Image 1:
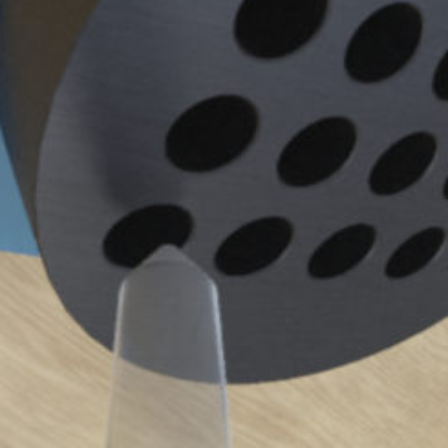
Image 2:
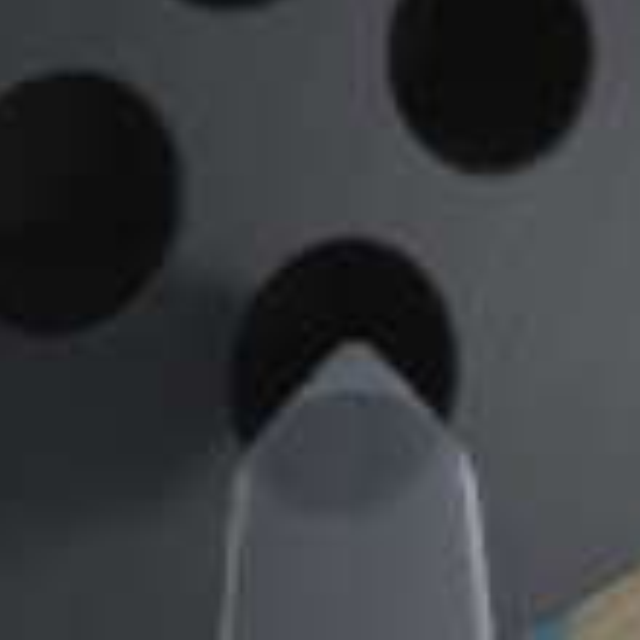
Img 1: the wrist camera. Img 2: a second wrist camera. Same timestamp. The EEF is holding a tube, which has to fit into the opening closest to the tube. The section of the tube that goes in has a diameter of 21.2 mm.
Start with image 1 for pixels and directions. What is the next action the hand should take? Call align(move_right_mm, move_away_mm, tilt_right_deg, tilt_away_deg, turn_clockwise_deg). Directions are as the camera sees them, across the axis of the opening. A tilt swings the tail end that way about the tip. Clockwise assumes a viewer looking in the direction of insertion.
align(-2.4, 0.8, 14, 22, 0)
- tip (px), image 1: (168,253)
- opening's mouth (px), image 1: (149,239)
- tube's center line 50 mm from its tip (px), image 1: (168,389)
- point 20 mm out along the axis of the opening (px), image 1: (178,296)
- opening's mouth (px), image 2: (346,374)
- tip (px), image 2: (355,370)
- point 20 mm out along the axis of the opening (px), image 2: (411,433)
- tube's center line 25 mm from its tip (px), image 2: (356,564)
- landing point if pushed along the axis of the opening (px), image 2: (333,351)
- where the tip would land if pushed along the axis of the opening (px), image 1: (157,233)
